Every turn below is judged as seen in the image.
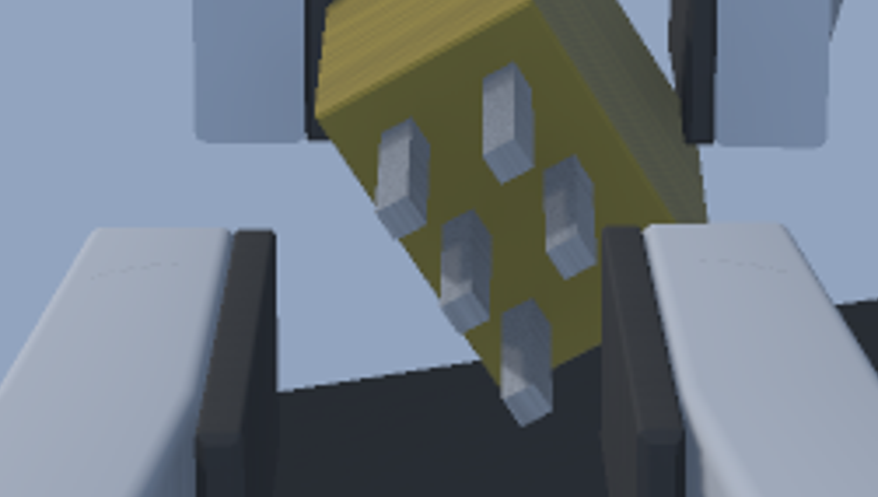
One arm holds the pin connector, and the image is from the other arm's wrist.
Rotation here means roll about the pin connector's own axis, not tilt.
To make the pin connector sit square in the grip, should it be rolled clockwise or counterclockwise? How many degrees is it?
31° clockwise
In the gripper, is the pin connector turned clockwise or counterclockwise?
Counterclockwise
